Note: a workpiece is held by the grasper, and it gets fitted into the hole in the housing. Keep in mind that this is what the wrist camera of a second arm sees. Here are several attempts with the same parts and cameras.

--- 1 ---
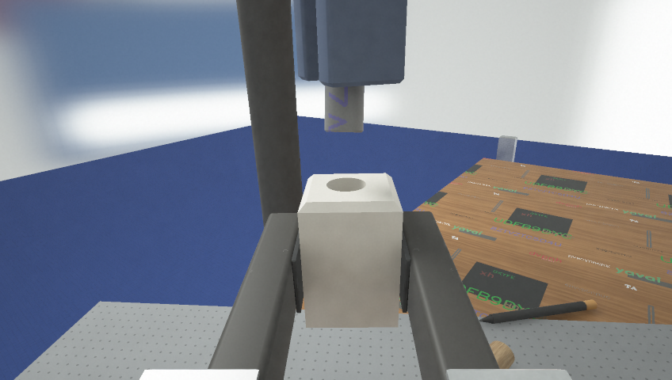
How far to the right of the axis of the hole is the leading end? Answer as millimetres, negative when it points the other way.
-0.5
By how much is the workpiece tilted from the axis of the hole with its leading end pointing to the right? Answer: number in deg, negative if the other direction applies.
-2
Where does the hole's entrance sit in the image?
(346, 184)
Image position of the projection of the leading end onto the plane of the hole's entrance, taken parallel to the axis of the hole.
(344, 181)

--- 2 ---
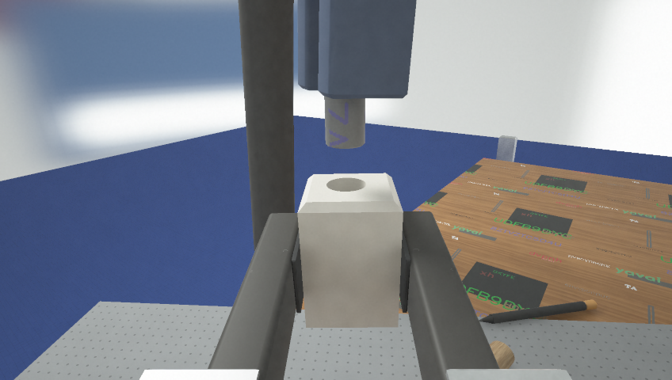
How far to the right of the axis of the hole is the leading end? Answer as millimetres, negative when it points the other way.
-0.1
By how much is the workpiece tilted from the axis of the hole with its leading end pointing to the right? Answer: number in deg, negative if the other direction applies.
-1
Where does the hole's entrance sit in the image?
(346, 184)
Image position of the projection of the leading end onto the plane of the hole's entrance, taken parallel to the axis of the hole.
(346, 184)

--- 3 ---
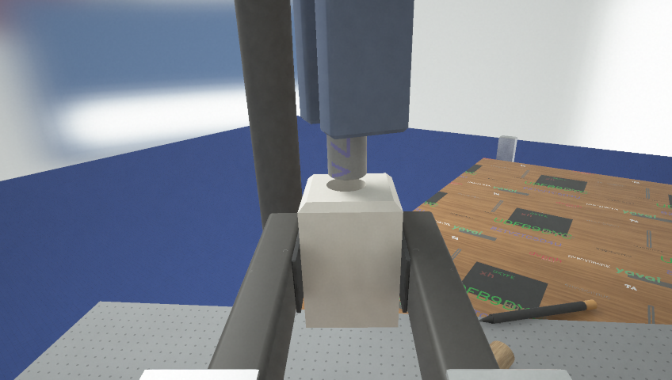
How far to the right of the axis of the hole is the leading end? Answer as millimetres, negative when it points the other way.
+0.4
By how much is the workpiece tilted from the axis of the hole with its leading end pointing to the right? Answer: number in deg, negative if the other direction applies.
0
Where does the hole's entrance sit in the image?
(346, 184)
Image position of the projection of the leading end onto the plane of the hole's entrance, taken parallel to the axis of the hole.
(347, 186)
